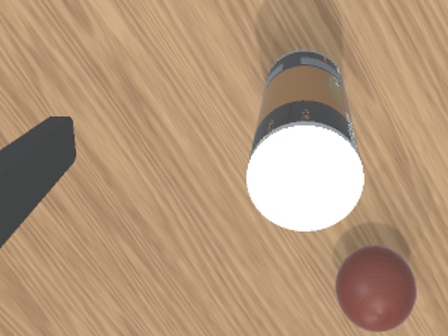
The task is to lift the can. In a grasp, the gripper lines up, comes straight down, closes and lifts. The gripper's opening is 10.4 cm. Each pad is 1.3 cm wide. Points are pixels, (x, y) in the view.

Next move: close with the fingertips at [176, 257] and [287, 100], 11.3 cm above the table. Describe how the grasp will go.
A finger catches its edge, and pushes it aside.
